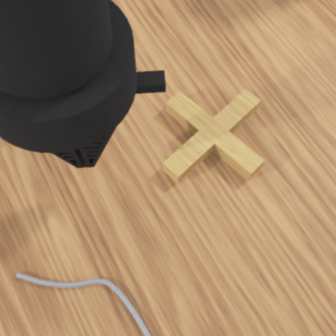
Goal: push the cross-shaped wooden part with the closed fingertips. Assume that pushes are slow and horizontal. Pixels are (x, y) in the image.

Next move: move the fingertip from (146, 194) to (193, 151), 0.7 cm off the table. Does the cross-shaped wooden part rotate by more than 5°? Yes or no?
No
